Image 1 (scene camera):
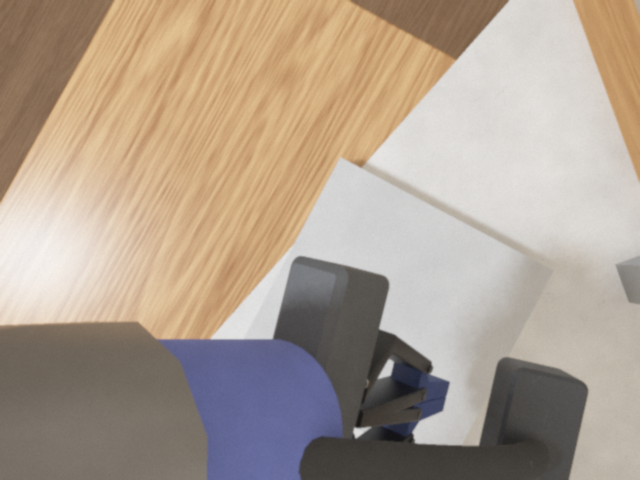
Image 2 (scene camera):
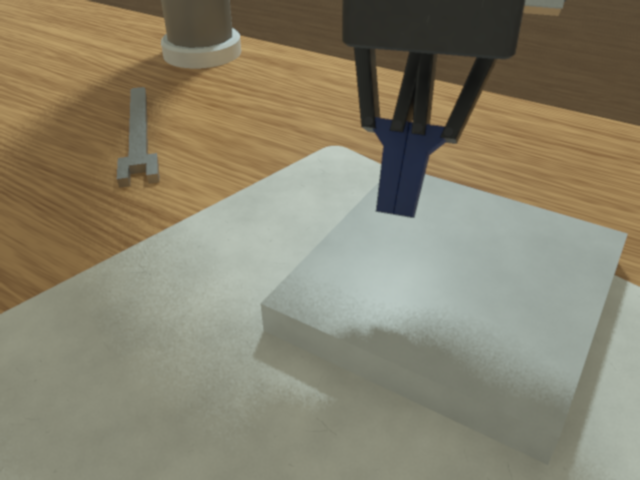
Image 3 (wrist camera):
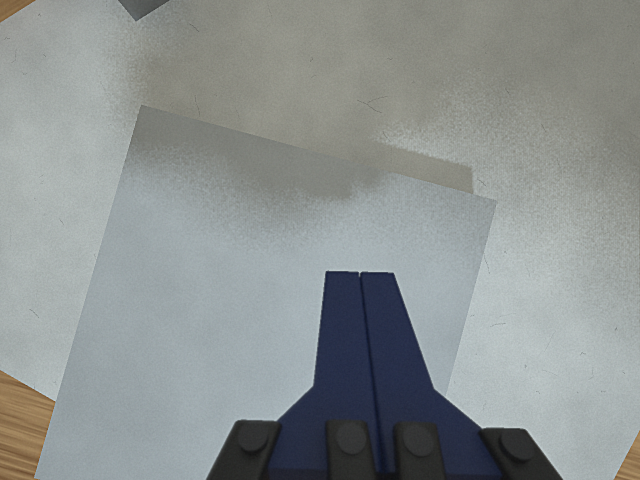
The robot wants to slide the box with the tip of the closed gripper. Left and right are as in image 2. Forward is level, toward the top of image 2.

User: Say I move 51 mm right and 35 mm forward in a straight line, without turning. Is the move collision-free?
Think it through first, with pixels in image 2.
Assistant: Path of the gripper's tip: [395, 214] to [478, 177]
Height above the table: 73 mm to 73 mm
Nothing is in the way.
Answer: Yes.
